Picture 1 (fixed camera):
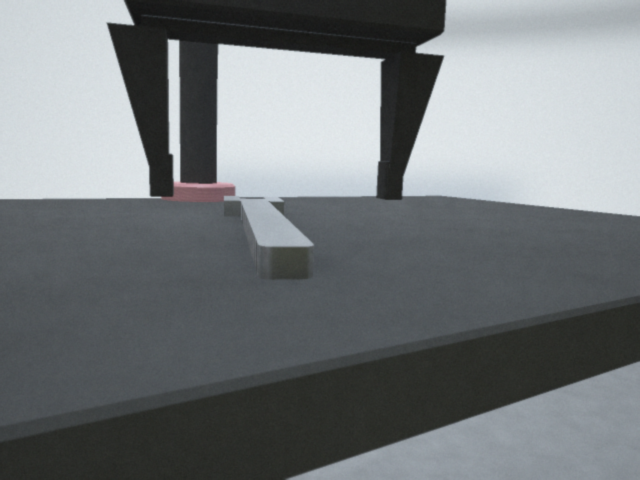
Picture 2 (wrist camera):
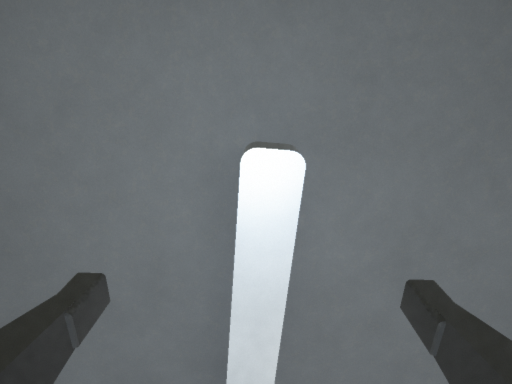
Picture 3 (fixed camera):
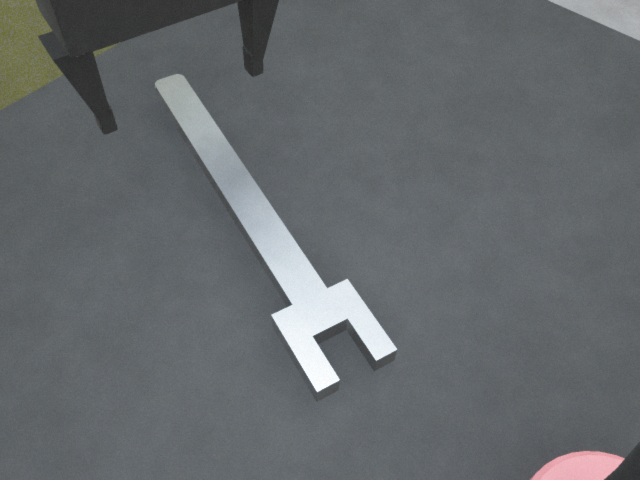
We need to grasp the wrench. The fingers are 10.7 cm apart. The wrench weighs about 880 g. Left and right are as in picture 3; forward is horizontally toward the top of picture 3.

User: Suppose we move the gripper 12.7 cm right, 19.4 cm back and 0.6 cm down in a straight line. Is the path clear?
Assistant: Yes.
